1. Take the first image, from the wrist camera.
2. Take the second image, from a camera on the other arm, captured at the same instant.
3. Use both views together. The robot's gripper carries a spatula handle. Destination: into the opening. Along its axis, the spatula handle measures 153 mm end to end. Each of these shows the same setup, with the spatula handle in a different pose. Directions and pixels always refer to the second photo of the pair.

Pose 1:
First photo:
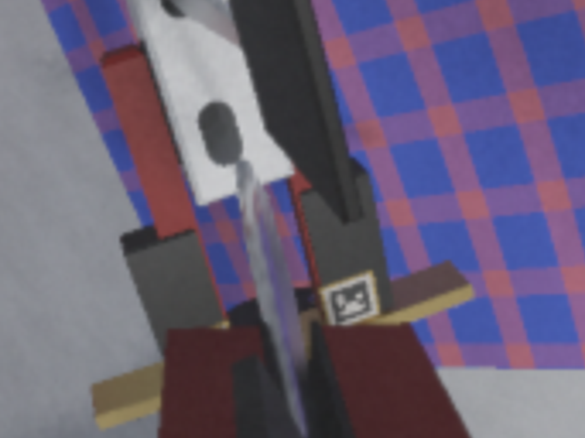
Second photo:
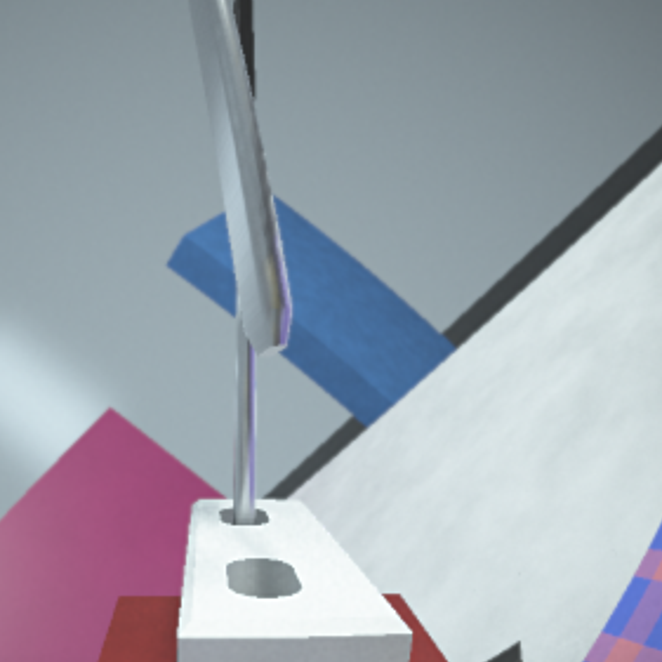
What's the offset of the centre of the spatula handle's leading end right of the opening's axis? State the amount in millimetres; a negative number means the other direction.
1
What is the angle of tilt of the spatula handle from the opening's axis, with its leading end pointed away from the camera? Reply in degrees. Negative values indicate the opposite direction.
-6
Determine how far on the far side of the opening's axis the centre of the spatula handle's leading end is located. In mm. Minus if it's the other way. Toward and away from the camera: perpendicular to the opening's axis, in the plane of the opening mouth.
-2
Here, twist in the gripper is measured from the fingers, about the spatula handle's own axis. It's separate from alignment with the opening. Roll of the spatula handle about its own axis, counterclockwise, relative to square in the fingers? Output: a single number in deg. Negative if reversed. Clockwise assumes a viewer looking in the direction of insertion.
27
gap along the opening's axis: 29 mm

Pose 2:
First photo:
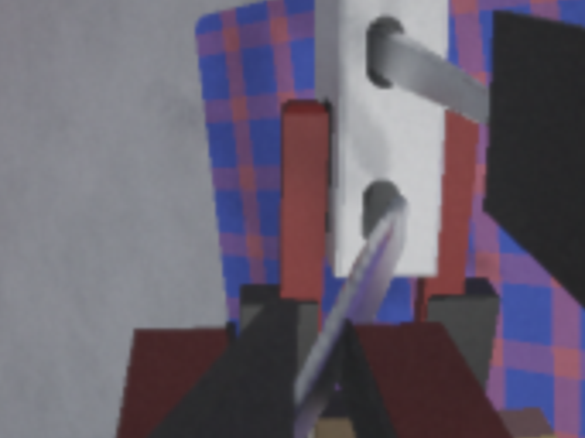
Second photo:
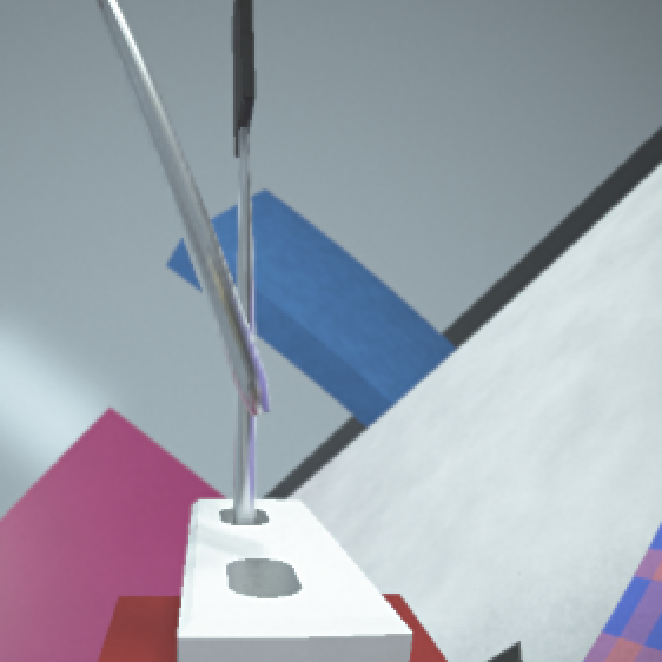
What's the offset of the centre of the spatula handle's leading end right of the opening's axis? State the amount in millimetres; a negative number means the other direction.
-1
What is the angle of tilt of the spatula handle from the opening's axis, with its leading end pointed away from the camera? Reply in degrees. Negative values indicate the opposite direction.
-4
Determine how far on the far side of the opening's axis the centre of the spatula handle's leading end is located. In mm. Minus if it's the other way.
5
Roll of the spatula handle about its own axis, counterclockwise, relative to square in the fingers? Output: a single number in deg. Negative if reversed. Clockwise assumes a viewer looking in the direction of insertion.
-1
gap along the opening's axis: 21 mm

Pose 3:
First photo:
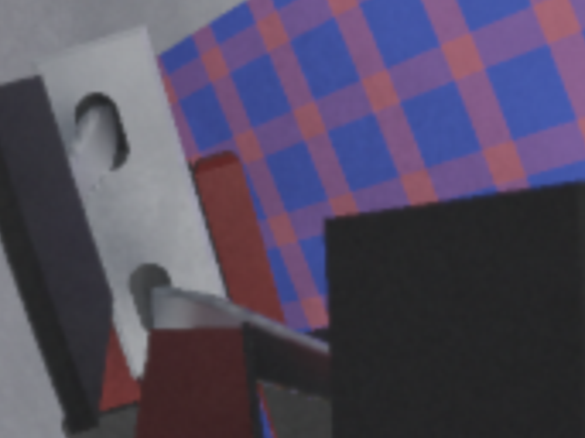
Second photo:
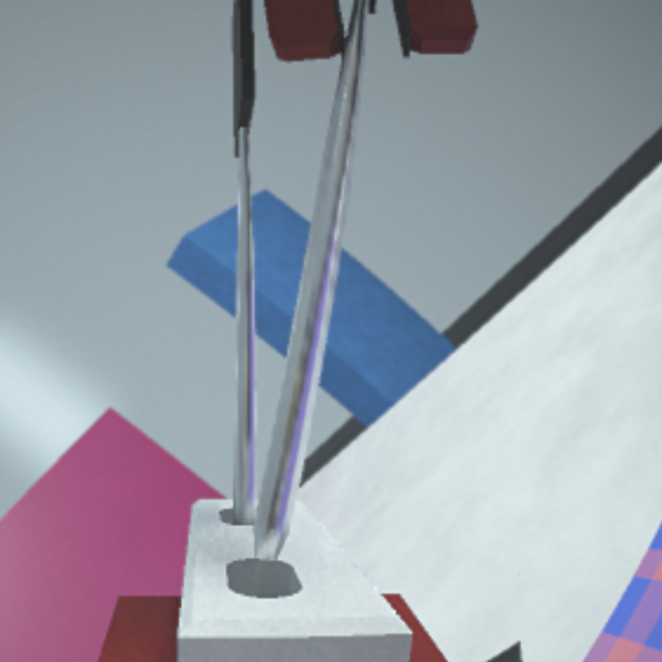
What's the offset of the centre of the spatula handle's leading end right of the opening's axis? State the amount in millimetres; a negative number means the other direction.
0
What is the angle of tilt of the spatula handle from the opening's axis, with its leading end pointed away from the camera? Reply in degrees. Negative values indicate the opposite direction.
-12
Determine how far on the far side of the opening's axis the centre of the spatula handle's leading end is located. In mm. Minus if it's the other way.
-2
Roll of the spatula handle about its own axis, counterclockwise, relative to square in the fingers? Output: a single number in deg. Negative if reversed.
2
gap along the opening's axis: 3 mm

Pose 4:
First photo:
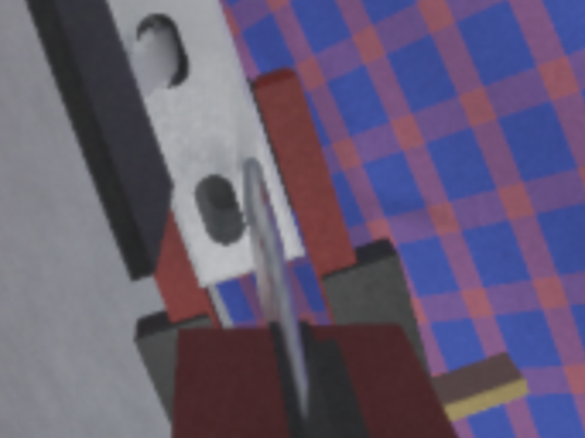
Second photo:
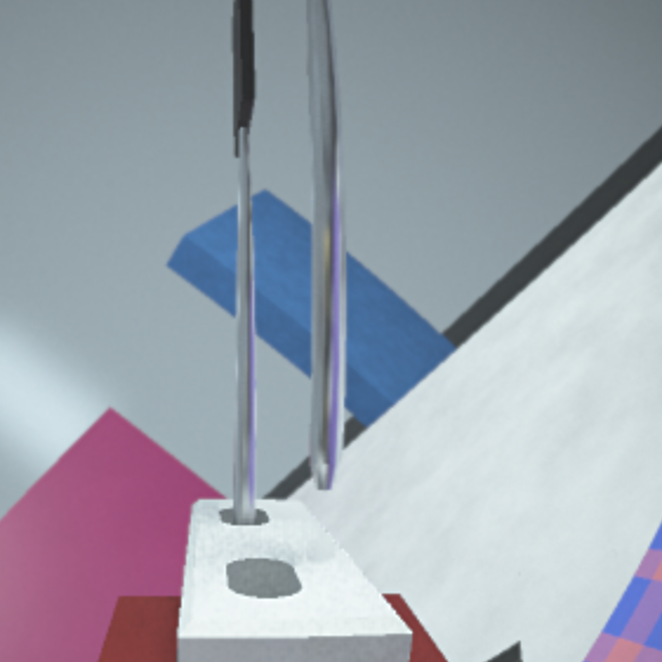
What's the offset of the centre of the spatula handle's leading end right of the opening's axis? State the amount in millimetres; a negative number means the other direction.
8
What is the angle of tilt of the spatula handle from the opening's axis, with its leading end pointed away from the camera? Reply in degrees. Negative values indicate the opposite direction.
3
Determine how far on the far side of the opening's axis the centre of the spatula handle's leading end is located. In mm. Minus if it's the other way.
9
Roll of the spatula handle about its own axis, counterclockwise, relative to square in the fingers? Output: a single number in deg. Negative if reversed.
0
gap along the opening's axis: 11 mm
